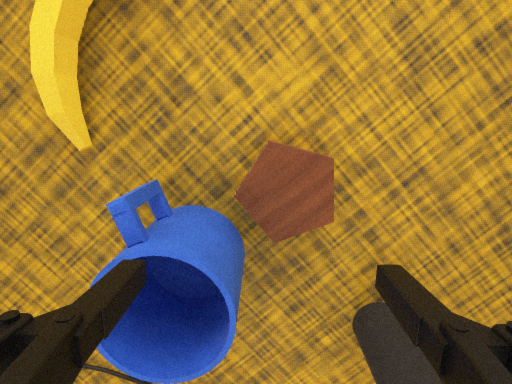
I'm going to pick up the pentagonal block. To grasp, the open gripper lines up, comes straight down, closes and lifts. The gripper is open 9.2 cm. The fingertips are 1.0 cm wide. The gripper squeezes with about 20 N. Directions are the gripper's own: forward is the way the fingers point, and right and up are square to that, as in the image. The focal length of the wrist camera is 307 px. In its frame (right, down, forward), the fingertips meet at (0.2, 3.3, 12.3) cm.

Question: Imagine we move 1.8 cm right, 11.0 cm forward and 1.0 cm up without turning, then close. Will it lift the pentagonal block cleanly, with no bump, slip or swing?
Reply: Yes.

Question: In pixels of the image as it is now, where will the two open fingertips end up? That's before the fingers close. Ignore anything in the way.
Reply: (224, 189) and (348, 191)

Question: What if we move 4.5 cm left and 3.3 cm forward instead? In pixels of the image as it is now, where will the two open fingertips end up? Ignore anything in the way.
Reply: (83, 238) and (263, 241)
